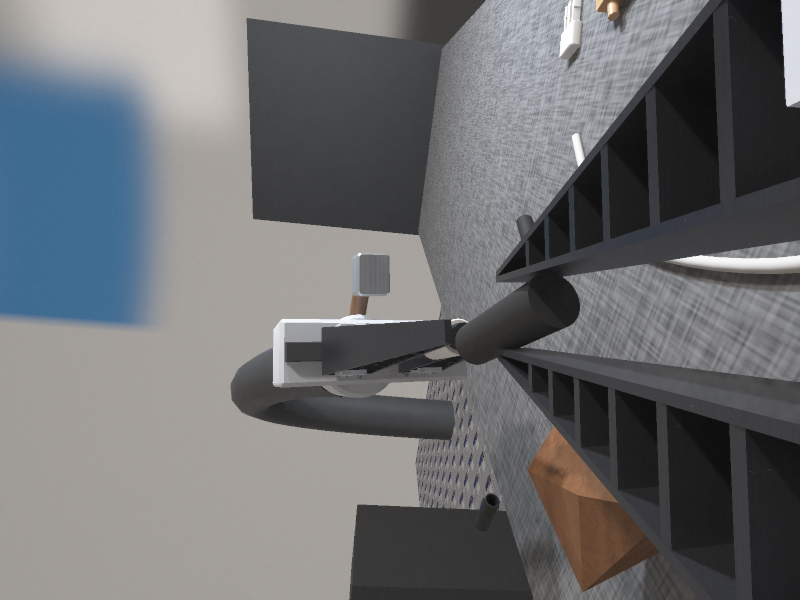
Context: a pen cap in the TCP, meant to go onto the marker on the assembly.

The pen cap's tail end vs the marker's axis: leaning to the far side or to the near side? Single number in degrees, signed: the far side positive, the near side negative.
8.3
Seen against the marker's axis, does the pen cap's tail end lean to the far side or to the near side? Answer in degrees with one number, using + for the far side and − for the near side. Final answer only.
8.3
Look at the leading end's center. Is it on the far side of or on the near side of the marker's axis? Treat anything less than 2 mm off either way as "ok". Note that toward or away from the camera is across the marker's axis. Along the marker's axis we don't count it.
near side
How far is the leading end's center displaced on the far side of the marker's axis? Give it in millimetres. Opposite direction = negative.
-3.5
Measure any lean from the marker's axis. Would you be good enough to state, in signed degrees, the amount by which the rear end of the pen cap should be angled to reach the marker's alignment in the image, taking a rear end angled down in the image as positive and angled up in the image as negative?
+7.4°
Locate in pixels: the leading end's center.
(474, 344)
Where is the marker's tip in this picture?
(468, 333)
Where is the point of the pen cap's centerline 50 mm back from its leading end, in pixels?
(553, 299)
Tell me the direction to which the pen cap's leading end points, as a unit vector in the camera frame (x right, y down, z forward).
[-0.27, 0.33, 0.90]
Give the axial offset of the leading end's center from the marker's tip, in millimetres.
12.5 mm
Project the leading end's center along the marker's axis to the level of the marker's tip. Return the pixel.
(464, 346)
